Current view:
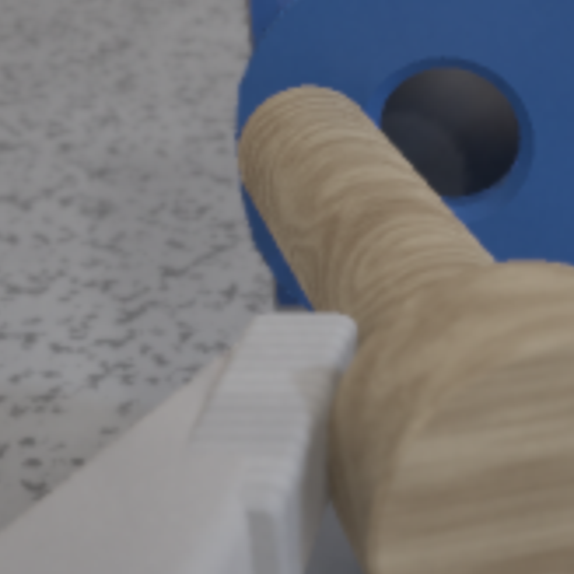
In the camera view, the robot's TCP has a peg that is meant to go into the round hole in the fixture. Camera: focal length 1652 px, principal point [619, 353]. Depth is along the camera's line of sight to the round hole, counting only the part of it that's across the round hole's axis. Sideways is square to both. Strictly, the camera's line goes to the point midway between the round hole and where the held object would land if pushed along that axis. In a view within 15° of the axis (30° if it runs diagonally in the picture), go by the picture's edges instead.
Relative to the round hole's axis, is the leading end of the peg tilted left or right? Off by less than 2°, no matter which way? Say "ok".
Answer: left
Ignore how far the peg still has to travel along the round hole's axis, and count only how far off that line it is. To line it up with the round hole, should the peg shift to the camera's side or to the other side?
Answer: the camera's side
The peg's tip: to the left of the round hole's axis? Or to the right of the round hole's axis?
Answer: left
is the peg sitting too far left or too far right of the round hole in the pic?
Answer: too far left
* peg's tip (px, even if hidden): [305, 151]
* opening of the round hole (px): [447, 142]
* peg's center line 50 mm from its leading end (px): [425, 319]
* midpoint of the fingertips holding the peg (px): [544, 363]
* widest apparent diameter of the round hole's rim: 147 px
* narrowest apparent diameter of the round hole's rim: 138 px
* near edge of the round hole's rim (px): [476, 78]
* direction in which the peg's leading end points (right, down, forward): [-0.36, -0.38, 0.85]
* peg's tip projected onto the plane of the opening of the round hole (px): [309, 144]
